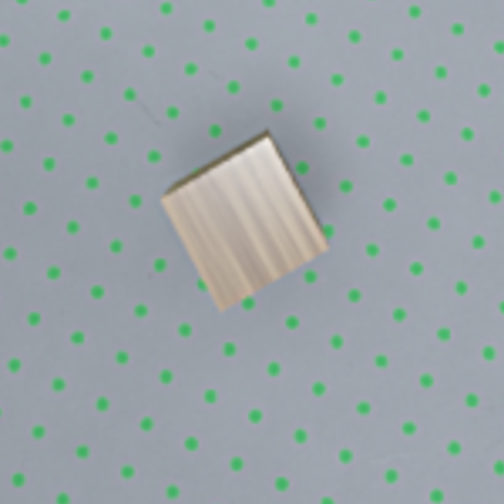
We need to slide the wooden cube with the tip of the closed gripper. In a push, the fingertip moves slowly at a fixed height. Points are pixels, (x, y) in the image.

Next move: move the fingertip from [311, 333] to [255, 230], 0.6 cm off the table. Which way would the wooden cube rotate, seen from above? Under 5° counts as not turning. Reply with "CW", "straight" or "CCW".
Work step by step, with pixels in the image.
In the image, it goes mostly up.
The center of mass is at [245, 214]. Projected to the push's height, it's at [246, 208].
The push's line passes through the center of mass.
Pushing up, through the center of mass, slides it with almost no turn.
Answer: straight
